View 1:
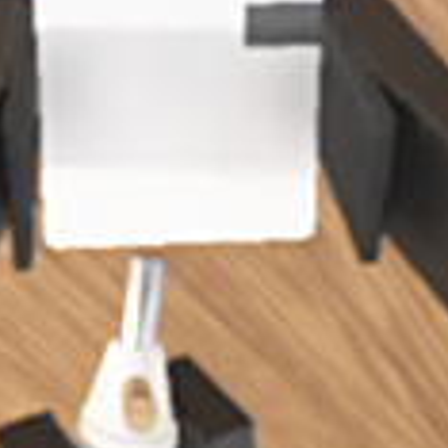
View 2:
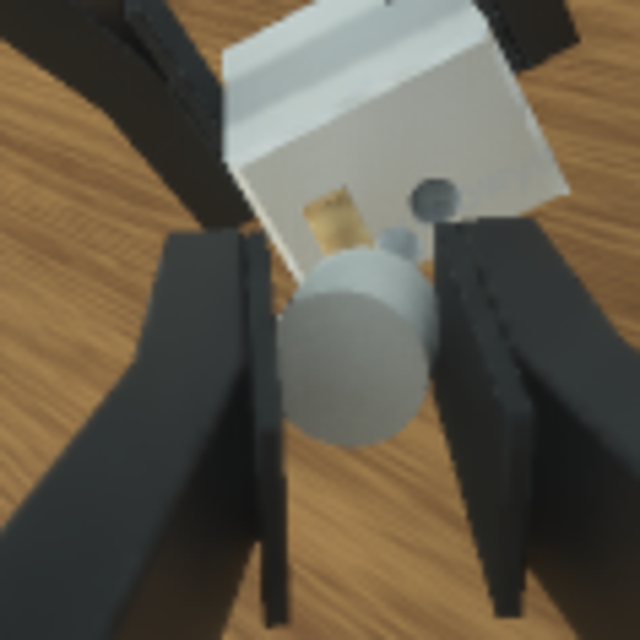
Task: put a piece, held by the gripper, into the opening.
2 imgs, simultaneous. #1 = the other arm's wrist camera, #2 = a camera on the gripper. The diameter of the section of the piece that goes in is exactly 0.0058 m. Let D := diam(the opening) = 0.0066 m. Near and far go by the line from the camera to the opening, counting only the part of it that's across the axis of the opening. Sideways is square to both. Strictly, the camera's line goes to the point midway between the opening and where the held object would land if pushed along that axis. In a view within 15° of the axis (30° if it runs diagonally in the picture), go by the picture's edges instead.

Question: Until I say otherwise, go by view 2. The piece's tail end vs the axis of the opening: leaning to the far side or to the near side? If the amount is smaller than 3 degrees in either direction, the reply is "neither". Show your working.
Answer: Leading end at (398, 249)
30 mm back along its center line: (361, 331)
If it were straight, that would be at (435, 374)
The difference has a component of 57.0 px to the near side
At about 8.59 px/mm, that's 57.0 / 8.59 = 6.6 mm
Its tail end leans asin(6.6 / 30) = 13° that way, so its leading end points to the far side
Answer: near side

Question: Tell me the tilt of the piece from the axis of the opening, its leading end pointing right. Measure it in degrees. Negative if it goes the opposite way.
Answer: +11

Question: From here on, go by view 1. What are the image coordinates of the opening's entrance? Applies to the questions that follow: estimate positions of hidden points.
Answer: (183, 185)

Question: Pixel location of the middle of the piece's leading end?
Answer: (147, 255)

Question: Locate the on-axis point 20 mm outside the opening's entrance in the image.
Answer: (183, 295)

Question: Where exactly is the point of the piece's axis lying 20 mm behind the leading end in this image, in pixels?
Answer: (133, 378)

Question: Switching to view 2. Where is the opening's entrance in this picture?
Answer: (435, 201)

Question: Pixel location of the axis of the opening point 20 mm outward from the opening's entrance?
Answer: (460, 269)

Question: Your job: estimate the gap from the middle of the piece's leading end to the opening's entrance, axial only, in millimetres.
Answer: 11.4

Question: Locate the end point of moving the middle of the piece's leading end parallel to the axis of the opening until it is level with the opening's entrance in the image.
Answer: (387, 212)

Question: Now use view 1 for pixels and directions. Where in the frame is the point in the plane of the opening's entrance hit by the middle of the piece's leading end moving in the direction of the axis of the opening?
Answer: (146, 191)
